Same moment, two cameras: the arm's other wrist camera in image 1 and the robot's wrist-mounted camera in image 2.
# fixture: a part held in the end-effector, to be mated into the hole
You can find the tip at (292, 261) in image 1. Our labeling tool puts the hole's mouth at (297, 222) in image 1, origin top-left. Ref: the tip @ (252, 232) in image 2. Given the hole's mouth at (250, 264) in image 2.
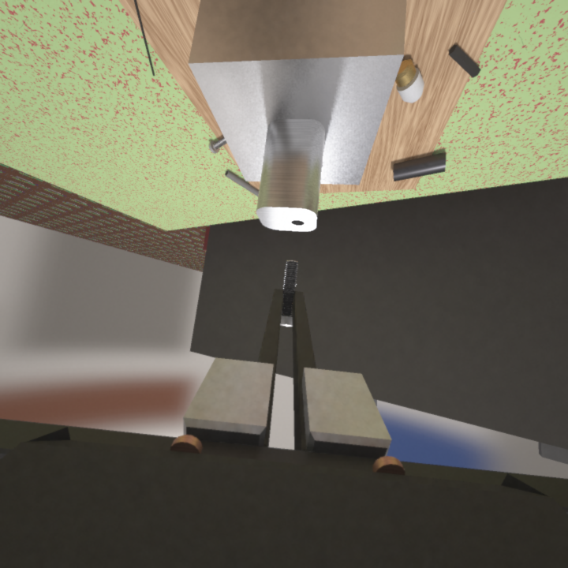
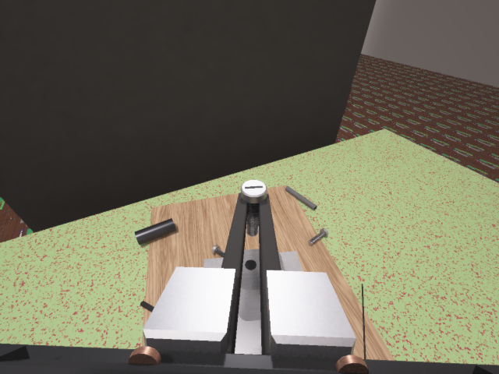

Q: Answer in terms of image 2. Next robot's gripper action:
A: Move the part 12.1 mm toward the camera. Then slide it straight in.
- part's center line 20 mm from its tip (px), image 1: (288, 292)
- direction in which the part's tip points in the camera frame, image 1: [0.11, -0.99, 0.13]
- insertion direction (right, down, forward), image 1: [0.11, -0.99, 0.13]
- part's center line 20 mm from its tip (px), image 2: (253, 211)
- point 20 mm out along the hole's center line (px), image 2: (251, 248)
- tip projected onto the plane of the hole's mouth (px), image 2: (251, 250)
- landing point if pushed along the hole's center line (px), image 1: (295, 230)
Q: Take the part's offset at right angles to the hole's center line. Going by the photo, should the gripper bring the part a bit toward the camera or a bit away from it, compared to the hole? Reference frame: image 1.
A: A bit toward the camera, 12.1 mm.
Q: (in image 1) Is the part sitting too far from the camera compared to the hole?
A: Yes
